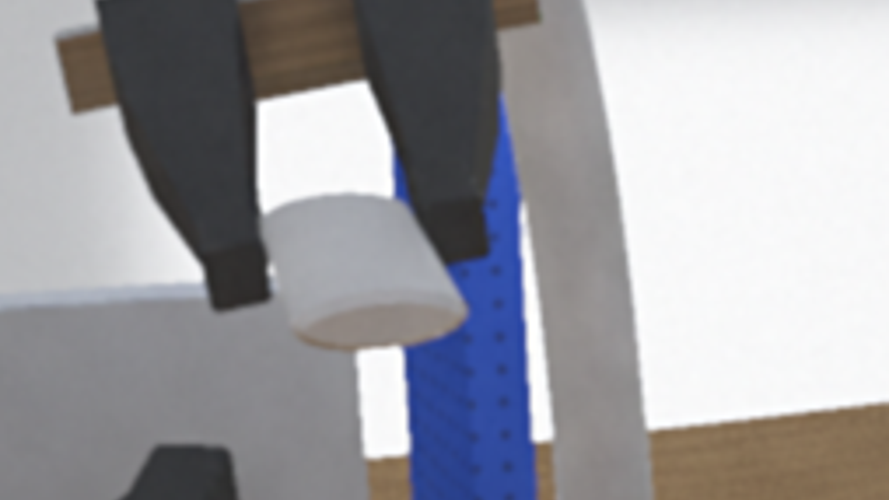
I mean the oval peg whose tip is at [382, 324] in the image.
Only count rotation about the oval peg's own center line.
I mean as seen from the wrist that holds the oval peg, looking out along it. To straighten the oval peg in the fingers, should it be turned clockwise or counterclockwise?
clockwise
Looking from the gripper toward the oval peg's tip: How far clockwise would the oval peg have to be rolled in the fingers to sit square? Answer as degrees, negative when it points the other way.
+10.1
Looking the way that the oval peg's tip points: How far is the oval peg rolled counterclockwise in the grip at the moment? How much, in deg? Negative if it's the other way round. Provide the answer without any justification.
+10.1
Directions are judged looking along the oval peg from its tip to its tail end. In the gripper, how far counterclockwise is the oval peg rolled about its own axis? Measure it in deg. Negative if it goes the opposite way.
-10.1
